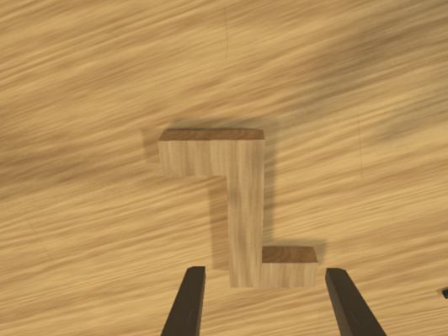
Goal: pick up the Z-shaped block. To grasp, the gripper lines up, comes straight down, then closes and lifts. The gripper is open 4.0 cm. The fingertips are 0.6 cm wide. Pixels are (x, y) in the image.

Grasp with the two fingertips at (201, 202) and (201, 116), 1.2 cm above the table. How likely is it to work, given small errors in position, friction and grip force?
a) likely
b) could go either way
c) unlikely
b
